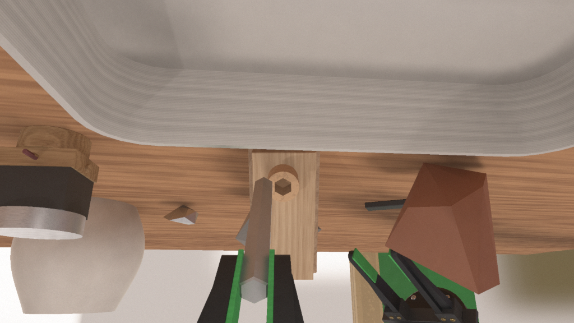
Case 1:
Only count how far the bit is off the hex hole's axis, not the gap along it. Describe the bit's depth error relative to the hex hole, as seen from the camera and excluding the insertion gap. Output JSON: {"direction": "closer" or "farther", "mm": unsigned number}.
{"direction": "closer", "mm": 4.6}

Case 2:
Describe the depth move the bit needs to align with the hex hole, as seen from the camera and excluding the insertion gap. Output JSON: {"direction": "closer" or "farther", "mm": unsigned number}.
{"direction": "farther", "mm": 4.6}

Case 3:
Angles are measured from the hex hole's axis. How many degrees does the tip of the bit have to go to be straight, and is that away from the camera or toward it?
2.2°, away from the camera

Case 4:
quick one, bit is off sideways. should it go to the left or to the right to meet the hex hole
to the right
